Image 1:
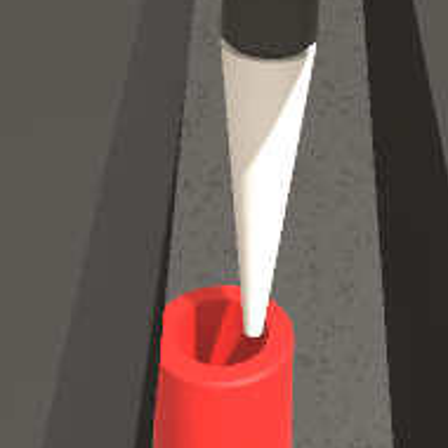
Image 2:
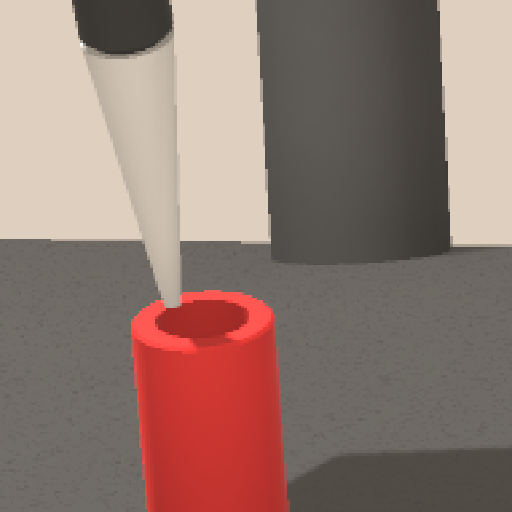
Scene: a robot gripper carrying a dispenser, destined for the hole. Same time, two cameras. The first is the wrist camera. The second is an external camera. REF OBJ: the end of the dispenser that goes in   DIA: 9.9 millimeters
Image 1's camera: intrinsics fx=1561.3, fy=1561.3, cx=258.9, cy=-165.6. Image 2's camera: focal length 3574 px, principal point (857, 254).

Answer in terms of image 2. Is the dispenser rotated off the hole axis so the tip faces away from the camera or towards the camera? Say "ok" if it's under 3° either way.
Away
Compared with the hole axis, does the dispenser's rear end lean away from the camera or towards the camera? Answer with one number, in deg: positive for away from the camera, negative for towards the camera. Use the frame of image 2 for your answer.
-9
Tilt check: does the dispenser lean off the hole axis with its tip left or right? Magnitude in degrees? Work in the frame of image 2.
Right, 4°
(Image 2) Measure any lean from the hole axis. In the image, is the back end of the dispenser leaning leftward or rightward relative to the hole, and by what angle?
Leftward, 4°
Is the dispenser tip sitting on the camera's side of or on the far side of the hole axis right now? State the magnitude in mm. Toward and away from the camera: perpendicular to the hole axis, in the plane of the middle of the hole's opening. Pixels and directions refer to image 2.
Far side, 2.0 mm
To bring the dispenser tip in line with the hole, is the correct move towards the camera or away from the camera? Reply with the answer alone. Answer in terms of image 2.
Towards
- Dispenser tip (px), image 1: (253, 331)
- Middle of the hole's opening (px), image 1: (221, 331)
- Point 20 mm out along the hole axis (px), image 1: (221, 185)
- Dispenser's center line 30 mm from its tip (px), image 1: (266, 80)
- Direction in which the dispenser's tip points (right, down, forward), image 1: [-0.05, 0.96, 0.27]
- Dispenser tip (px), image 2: (172, 303)
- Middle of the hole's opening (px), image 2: (202, 318)
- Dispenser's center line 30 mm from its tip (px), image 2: (133, 70)
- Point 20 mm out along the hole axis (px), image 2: (189, 152)
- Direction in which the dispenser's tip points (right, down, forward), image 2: [0.04, 0.84, 0.54]
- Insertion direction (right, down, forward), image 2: [0.00, 0.92, 0.40]
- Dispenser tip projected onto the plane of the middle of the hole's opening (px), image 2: (173, 313)
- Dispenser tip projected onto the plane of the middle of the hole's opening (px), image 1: (253, 340)
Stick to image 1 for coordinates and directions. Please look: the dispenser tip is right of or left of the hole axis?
Right
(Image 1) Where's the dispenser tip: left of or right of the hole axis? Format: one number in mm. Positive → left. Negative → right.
-3.5
